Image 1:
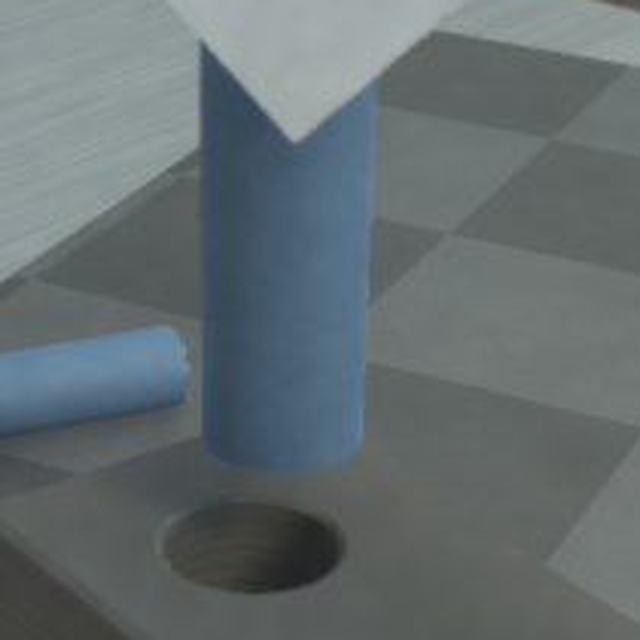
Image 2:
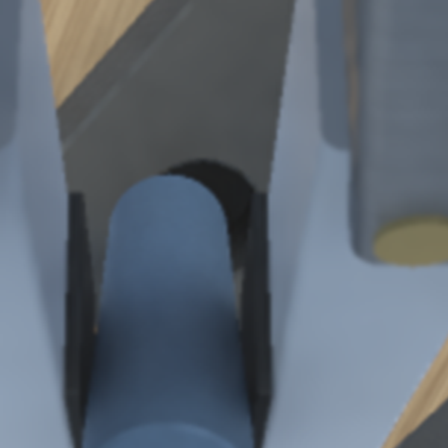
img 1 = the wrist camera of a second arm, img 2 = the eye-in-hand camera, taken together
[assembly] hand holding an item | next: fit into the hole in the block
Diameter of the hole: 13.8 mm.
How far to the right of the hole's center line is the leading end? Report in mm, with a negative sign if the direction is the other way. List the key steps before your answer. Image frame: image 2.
Leading end at (168,232), hole at (201,224)
Gap along the axis ≈ 7.5 mm
Pushed straight in, it lands at (166,212)
Its miss has a component of 33.3 px to the left
Scale that way ≈ 9.13 px/mm
Offset = 33.3 / 9.13 = 3.6 mm
Answer: -3.6
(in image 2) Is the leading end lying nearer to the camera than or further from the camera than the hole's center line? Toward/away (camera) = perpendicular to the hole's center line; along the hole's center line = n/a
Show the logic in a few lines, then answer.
Image 2: leading end at (168,232), hole at (201,224)
Image 1: leading end at (281,434), hole at (251,542)
Let g be the gap along the axis, d the offset away from image 2's camera, and s the offset to the right in image 2
s ≈ -3.7 mm
In image 2 it looks 0.3 mm out along the axis: 0.29 g + 0.96 d + 0.04 s = 0.3
In image 1 it looks 8.3 mm out along the axis: 0.86 g + 0.02 d - 0.51 s = 8.3
Solving: g = 7.5 mm, d = -1.8 mm
Answer: nearer
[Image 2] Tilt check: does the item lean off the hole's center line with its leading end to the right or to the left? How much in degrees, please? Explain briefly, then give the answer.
Leading end at (168,232)
30 mm back along its center line: (168,341)
If it were straight, that would be at (175,334)
The difference has a component of 8.5 px to the left
At about 11.76 px/mm, that's 8.5 / 11.76 = 0.7 mm
Its back end leans asin(0.7 / 30) = 1° that way, so its leading end points to the right
Answer: 1 degree right
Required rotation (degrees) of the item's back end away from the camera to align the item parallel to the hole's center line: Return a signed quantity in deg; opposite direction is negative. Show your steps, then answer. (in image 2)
If it were straight, the item would be seen about 17° from end-on
It's seen about 18° from end-on
Its back end leans 18 - 17 = 1° further from the camera, so its leading end points nearer to the camera
Answer: -1
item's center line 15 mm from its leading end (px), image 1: (285,248)
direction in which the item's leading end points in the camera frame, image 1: [-0.01, 0.85, 0.53]
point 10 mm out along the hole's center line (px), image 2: (205,251)
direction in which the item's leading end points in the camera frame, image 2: [0.00, -0.44, 0.90]
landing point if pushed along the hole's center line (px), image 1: (277,519)
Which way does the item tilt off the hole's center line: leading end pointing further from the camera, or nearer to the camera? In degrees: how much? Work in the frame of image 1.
1 degree nearer
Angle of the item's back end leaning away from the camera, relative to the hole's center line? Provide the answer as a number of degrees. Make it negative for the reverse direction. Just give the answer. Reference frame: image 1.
1
